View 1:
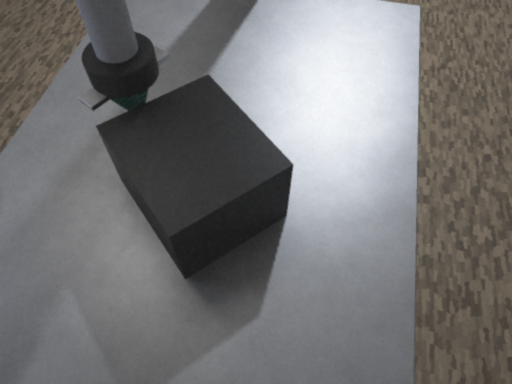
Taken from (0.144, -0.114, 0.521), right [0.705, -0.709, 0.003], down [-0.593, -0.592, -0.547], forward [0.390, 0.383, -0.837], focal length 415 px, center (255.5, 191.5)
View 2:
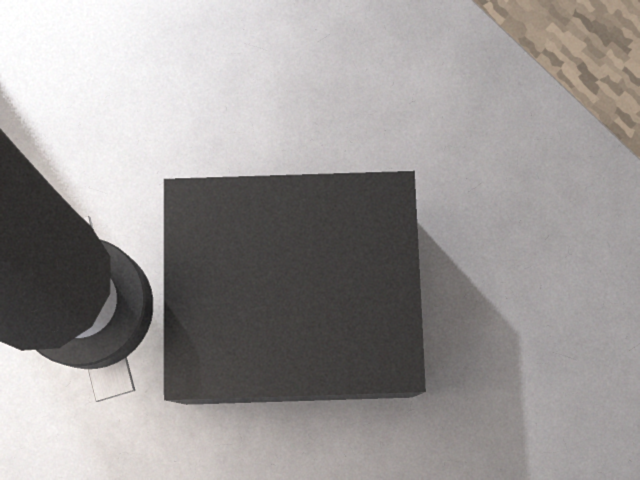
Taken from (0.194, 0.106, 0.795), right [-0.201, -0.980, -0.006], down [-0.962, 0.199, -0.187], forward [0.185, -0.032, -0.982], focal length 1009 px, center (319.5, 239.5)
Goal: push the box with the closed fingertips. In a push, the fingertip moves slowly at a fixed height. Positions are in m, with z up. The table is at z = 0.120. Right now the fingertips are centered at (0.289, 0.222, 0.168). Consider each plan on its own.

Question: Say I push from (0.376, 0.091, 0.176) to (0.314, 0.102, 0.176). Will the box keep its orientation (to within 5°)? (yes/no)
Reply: yes

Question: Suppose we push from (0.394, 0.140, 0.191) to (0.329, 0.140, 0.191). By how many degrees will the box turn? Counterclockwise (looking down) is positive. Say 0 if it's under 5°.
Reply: 13

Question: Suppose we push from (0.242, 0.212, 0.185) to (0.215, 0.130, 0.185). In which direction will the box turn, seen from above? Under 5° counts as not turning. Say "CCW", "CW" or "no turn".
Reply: CCW

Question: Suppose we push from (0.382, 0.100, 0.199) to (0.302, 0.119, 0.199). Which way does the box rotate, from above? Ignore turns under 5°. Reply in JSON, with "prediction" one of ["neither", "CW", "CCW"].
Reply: {"prediction": "CCW"}

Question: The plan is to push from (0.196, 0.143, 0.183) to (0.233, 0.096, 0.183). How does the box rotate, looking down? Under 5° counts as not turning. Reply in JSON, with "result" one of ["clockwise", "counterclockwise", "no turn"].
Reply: {"result": "counterclockwise"}
